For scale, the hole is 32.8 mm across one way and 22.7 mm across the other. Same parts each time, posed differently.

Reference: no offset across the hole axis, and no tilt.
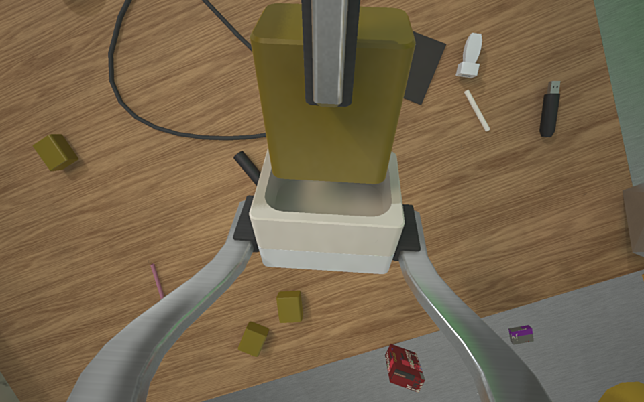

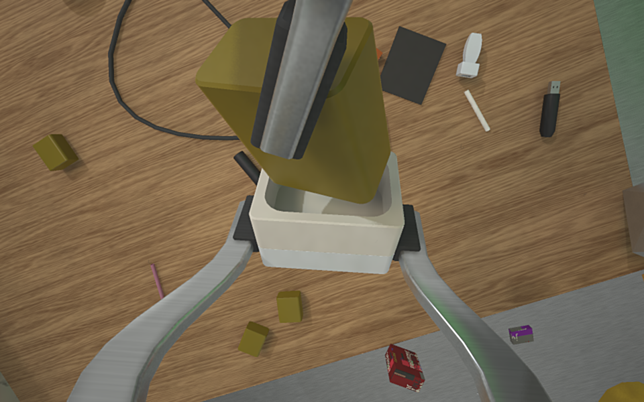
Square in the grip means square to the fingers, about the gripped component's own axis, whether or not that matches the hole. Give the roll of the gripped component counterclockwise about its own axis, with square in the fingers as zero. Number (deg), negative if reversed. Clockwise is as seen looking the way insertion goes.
-22
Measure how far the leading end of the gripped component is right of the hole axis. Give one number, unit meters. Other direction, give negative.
0.000
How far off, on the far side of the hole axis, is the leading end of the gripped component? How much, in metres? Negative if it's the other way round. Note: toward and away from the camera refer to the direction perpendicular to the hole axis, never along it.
-0.003
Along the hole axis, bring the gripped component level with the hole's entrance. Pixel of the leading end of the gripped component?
[328, 190]

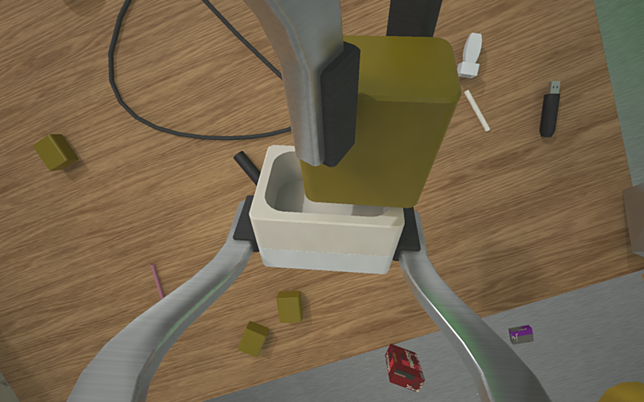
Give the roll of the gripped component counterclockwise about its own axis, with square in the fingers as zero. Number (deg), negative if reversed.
29
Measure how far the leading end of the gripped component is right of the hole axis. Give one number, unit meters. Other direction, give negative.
0.008
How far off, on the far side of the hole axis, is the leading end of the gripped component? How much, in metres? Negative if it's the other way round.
-0.003
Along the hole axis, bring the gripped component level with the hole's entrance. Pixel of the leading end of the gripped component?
[359, 191]

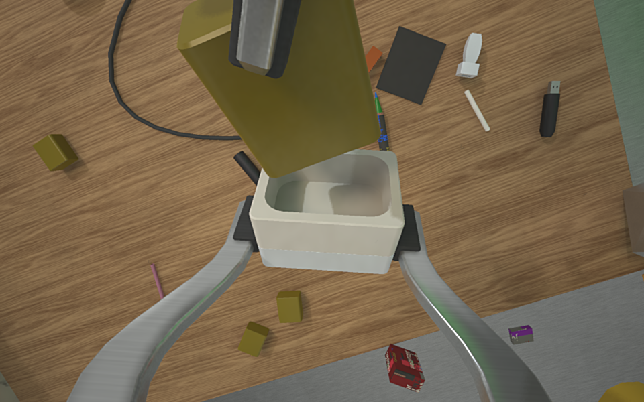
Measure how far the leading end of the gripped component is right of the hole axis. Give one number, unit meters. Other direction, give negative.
-0.003
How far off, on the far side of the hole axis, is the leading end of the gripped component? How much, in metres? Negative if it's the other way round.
0.000
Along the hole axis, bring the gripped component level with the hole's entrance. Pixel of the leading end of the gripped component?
[318, 181]

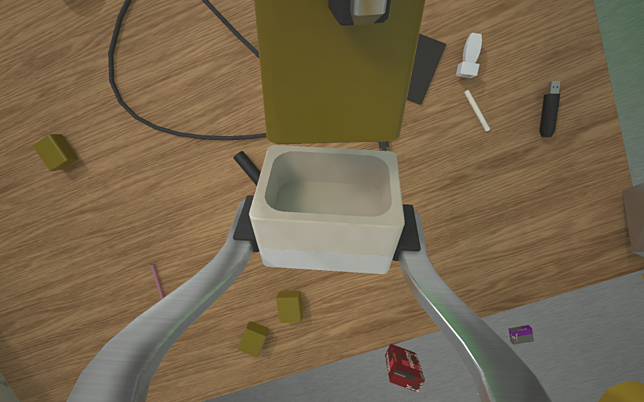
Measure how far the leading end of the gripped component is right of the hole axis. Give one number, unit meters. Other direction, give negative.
0.000
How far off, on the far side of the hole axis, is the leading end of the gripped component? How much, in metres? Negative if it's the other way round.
-0.002
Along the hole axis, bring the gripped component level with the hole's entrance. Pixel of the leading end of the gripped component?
[329, 187]

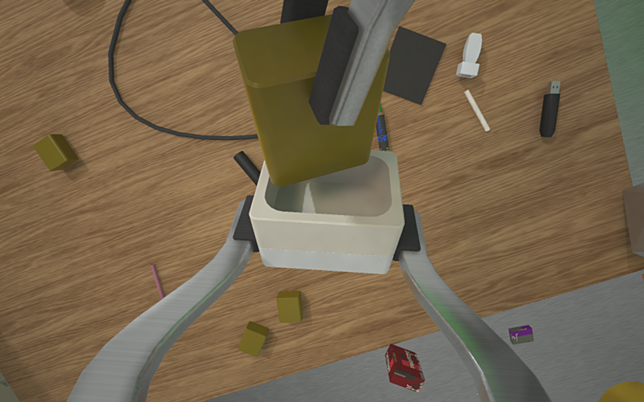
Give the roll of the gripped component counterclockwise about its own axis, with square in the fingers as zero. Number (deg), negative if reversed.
1
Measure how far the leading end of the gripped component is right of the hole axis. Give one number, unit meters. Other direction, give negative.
-0.004
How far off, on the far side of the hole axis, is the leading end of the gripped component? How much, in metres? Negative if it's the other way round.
0.007
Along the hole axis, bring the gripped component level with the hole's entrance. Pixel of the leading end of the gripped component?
[314, 164]

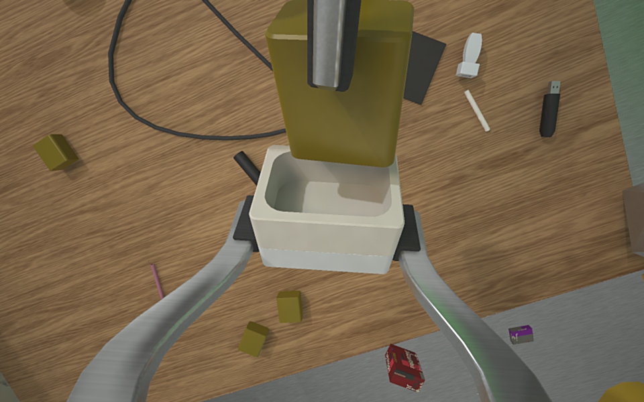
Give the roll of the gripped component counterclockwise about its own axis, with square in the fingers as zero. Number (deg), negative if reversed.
0
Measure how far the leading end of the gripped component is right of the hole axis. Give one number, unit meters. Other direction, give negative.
0.004
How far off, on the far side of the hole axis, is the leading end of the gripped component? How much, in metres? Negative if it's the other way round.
0.008
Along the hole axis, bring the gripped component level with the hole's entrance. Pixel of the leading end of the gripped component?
[343, 161]

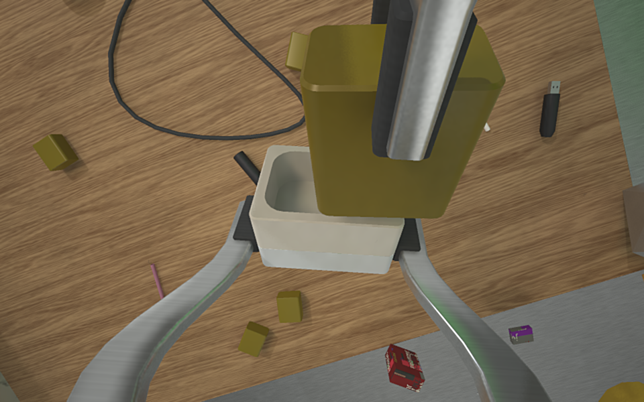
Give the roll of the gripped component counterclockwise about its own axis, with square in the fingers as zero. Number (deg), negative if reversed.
0
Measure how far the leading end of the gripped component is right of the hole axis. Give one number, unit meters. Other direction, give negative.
0.012
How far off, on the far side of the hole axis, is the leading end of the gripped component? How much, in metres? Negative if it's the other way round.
-0.009
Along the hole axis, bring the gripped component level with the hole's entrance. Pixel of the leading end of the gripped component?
[373, 212]
